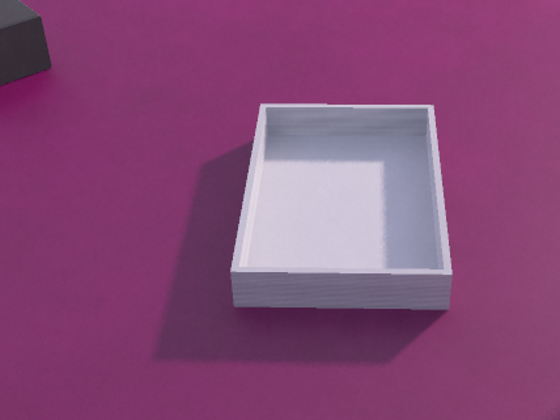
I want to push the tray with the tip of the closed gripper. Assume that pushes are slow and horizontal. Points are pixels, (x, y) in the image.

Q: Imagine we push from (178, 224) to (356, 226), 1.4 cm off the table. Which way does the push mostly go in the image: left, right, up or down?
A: right

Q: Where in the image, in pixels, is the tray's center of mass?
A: (344, 202)

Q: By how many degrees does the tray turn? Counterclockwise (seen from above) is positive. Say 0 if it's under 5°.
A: 32
